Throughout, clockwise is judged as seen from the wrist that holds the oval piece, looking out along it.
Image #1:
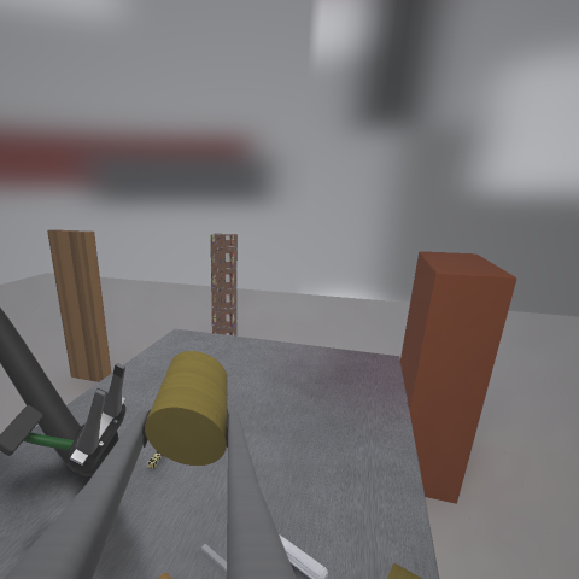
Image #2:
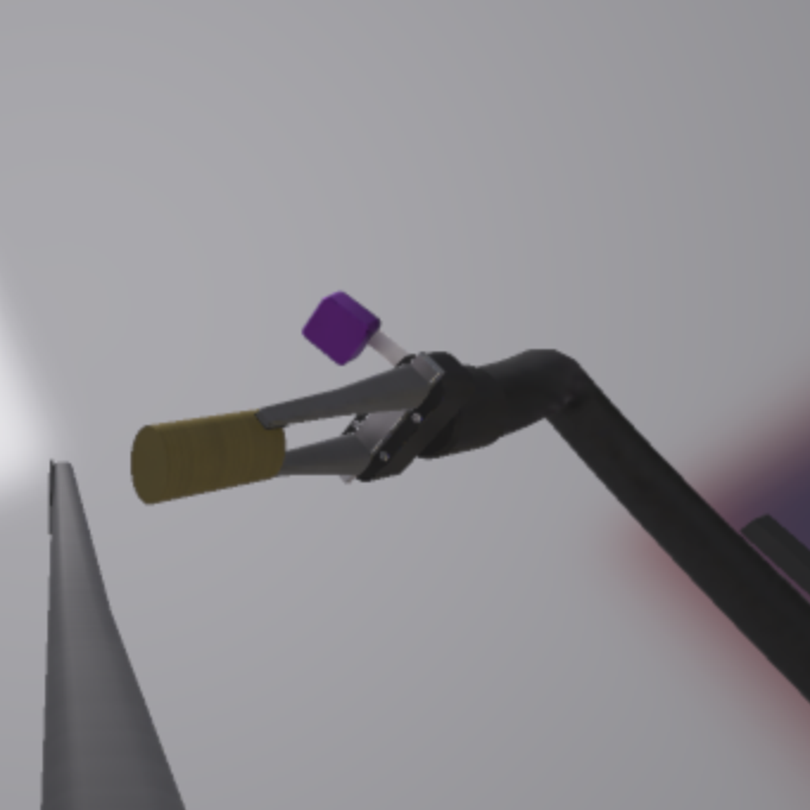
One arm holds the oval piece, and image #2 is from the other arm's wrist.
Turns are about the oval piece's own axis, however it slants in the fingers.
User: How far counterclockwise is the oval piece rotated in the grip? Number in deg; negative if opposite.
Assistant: -26
